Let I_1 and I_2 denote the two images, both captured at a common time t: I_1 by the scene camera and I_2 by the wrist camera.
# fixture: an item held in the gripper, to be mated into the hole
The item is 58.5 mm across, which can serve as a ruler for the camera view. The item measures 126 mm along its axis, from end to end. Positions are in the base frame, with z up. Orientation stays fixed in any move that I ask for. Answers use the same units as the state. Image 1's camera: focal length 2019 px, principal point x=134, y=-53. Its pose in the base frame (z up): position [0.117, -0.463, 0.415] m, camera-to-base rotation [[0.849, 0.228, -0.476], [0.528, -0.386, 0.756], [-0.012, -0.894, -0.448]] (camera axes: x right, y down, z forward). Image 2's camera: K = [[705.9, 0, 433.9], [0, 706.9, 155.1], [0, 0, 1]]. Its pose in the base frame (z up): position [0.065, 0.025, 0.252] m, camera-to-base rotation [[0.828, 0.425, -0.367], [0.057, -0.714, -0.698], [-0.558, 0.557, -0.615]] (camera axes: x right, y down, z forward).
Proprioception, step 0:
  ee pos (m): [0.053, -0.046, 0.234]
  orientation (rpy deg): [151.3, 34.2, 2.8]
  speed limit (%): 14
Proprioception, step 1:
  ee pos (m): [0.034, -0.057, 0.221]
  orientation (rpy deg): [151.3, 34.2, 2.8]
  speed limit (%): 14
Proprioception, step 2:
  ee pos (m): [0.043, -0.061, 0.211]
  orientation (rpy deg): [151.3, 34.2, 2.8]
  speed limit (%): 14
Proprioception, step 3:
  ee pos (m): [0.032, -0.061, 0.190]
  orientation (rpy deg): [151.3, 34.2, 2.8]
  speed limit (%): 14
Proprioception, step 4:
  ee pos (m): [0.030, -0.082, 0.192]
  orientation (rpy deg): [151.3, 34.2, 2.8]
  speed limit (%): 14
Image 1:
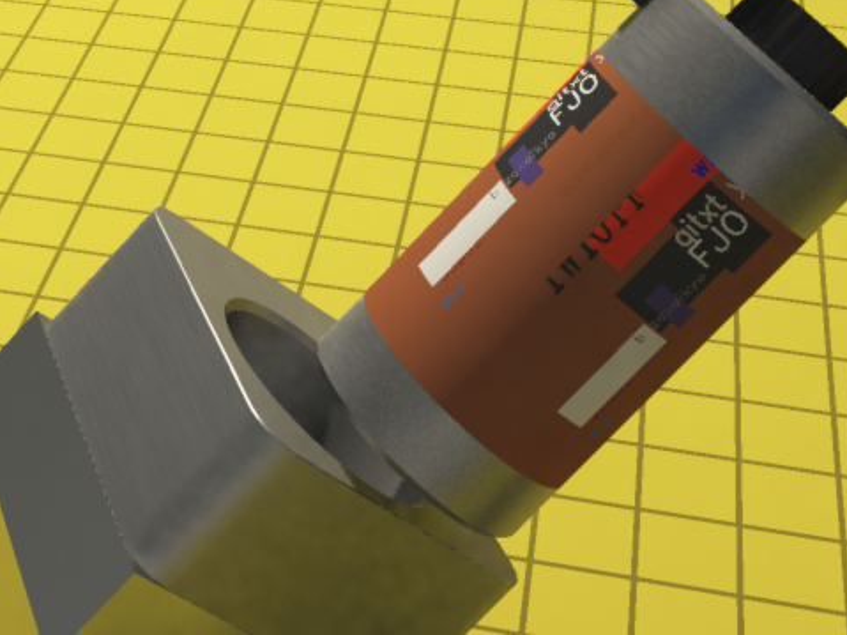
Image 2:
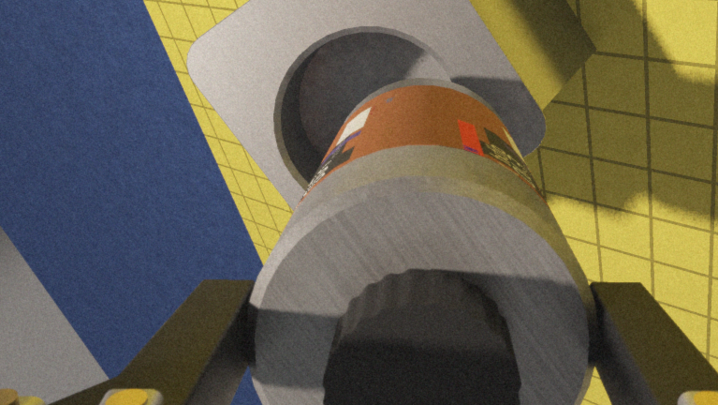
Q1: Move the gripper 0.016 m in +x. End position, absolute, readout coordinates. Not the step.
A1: [0.046, -0.082, 0.192]
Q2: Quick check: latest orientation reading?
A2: [151.3, 34.2, 2.8]
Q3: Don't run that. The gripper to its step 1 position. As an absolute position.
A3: [0.034, -0.057, 0.221]
